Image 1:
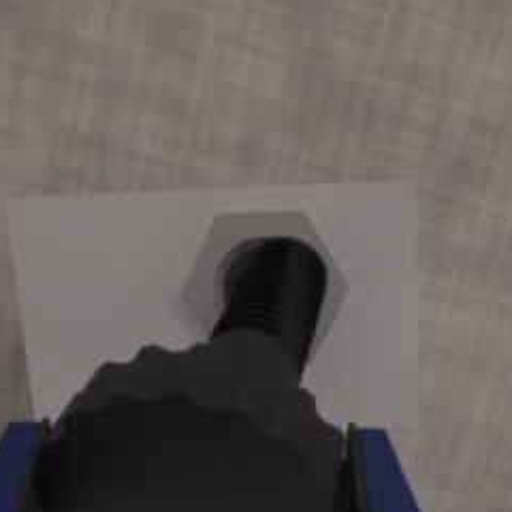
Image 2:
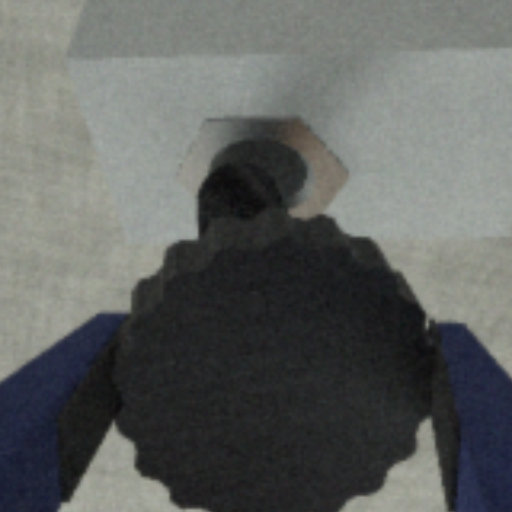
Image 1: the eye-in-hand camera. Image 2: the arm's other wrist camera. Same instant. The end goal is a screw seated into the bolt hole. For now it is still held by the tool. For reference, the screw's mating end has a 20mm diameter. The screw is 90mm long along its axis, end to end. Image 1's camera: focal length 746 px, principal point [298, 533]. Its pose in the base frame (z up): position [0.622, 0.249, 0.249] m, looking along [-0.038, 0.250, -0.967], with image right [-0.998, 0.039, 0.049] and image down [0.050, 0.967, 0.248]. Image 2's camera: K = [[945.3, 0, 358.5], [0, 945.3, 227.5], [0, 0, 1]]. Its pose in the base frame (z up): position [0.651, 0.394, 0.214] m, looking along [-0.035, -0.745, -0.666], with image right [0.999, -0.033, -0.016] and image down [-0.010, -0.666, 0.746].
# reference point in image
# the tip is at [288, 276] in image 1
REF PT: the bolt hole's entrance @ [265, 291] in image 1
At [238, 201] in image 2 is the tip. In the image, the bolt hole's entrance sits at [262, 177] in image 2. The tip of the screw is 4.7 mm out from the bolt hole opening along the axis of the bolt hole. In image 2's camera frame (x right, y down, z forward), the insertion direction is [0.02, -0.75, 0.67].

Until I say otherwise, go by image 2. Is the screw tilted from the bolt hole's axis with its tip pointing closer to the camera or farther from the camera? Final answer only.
farther
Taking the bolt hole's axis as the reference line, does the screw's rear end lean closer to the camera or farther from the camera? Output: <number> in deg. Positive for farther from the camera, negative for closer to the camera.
-29.9
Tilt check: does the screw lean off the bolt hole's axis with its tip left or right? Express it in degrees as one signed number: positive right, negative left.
-6.8
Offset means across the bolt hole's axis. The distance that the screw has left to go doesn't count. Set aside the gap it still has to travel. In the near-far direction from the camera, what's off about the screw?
It's too far from the camera.
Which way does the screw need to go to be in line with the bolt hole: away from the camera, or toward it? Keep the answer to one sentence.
It needs to go toward the camera.
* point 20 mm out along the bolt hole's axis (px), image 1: [265, 285]
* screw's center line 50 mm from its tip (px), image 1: [244, 387]
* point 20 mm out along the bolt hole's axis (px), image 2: [254, 241]
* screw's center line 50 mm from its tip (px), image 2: [257, 283]
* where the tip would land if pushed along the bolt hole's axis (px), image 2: [240, 186]
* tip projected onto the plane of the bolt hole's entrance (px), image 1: [287, 278]
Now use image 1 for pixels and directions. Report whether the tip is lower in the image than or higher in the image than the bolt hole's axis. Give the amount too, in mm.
higher, 3.1 mm
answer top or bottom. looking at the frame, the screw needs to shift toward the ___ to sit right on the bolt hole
bottom
